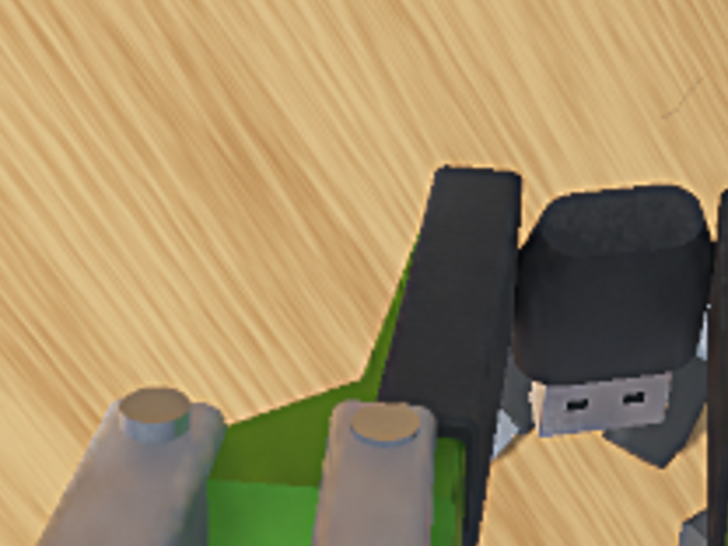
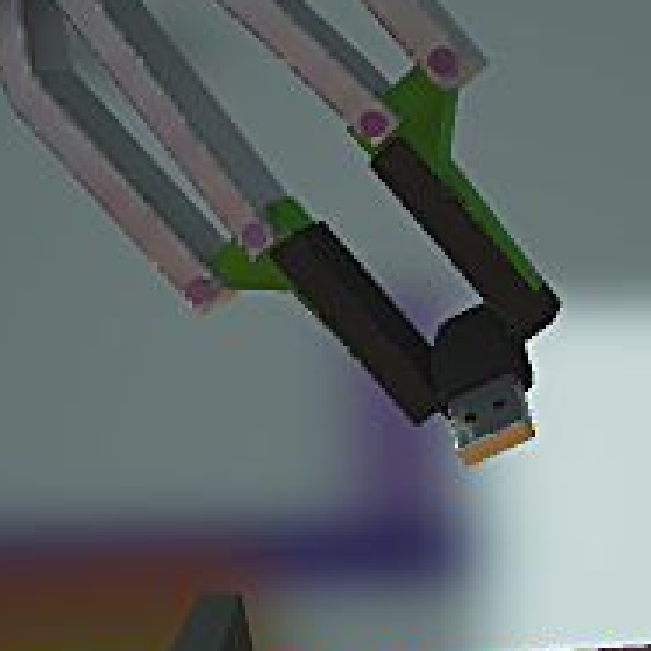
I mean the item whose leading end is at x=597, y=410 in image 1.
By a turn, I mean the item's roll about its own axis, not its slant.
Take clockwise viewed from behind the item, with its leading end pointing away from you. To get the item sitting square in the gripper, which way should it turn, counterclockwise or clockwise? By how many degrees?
clockwise, 14.2 degrees
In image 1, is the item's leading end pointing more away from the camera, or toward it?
away
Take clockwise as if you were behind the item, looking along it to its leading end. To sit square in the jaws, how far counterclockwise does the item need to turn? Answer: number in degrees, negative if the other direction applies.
-14.2
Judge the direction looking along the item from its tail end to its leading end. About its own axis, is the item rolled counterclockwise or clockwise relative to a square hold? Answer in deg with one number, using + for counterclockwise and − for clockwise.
14.2
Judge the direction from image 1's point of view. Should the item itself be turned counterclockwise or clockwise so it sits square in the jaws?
clockwise
